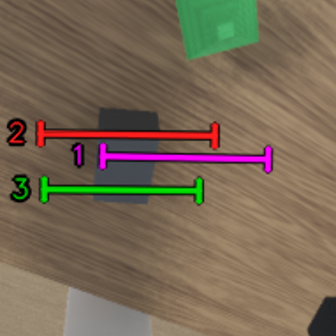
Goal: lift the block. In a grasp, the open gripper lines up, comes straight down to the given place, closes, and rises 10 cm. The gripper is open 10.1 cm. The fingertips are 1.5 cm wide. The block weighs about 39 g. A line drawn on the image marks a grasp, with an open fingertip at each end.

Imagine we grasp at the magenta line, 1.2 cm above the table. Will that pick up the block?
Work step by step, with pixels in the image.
Open fingertips: [102, 156] and [268, 159]
Way in: a finger hits the block at [101, 156].
Answer: No
